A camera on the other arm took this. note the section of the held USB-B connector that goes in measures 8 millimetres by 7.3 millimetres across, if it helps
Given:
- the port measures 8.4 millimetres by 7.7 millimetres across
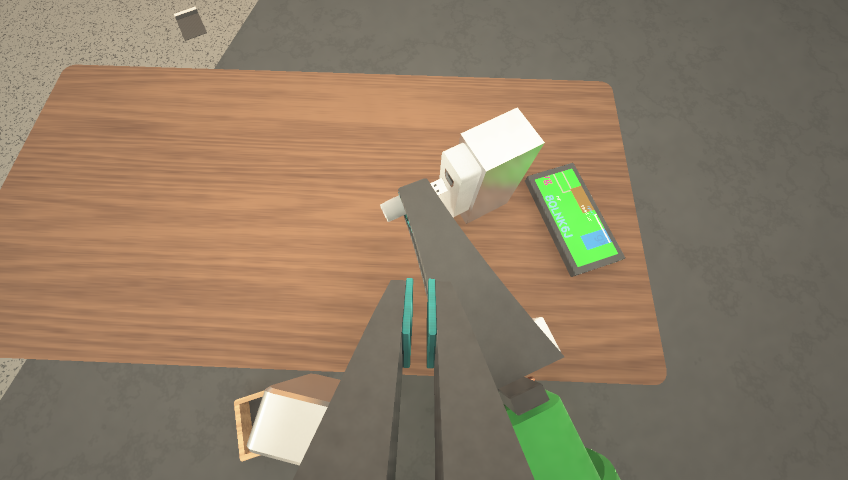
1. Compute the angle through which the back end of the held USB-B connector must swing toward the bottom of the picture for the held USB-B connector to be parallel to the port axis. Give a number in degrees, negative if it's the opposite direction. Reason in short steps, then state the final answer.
Tip at (443, 185)
30 mm back along its center line: (398, 206)
If it were straight, that would be at (398, 207)
The difference has a component of 0.4 px toward the top of the picture
At about 1.75 px/mm, that's 0.4 / 1.75 = 0.2 mm
Its back end leans asin(0.2 / 30) = 0° that way
So: 0

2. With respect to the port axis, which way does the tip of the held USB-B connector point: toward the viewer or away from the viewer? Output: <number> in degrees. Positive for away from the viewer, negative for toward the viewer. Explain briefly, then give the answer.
If it were straight, the held USB-B connector would be seen about 74° from end-on
It's seen about 74° from end-on
Its back end leans 74 - 74 = 0°
So: 0

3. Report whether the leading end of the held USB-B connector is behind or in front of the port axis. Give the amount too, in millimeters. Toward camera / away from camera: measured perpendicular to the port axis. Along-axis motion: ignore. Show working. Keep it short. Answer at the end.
Tip at (443, 185), port at (449, 178)
Gap along the axis ≈ 5.5 mm
Pushed straight in, it lands at (451, 181)
Its miss has a component of 1.5 px toward the viewer
Scale that way ≈ 0.52 px/mm
Offset = 1.5 / 0.52 = 2.9 mm
So: In front, 2.9 mm

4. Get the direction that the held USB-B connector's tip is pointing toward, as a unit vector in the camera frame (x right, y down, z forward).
[0.89, -0.44, 0.13]

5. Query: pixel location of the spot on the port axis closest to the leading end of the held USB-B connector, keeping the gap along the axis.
(441, 182)
